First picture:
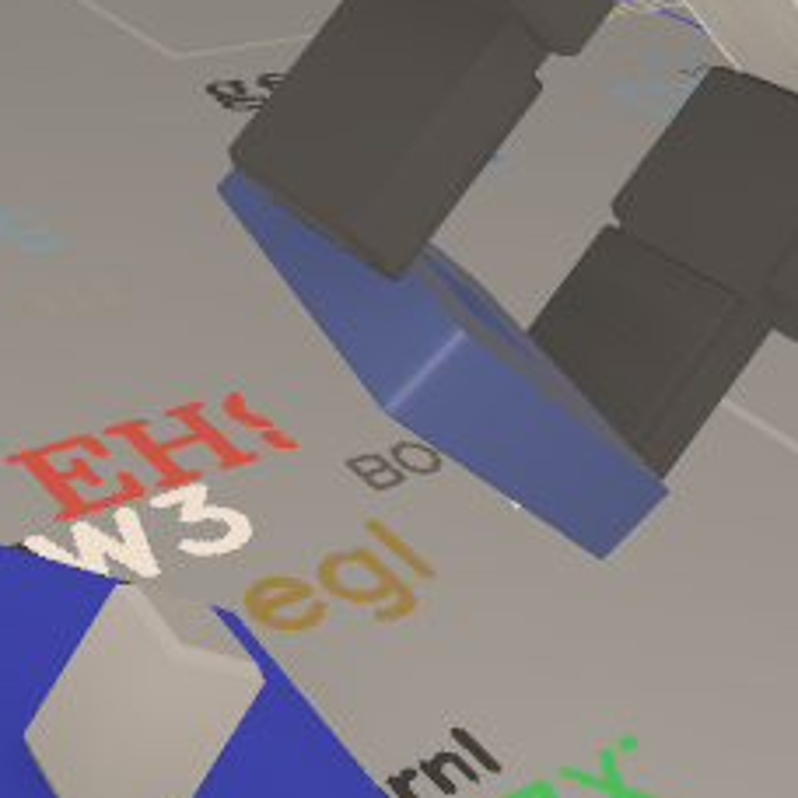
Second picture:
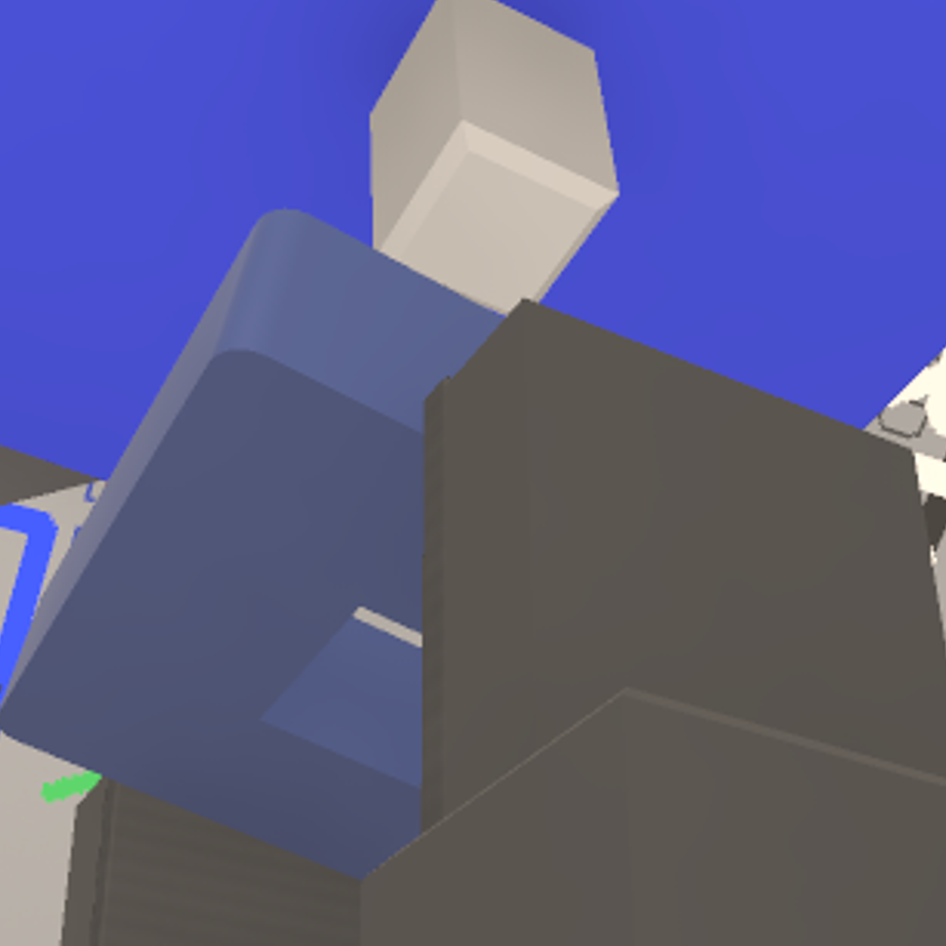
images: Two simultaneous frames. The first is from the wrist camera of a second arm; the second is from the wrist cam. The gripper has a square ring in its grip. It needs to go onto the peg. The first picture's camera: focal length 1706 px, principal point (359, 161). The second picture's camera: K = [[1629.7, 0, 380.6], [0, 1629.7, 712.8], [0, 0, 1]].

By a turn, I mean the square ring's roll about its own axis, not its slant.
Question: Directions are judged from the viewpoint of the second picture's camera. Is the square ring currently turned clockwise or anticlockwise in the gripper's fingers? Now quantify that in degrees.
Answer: 1 degree anticlockwise

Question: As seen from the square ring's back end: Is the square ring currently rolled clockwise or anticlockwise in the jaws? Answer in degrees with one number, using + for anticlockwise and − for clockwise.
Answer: +1

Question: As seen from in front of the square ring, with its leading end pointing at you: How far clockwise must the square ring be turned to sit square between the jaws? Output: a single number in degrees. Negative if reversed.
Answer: -1
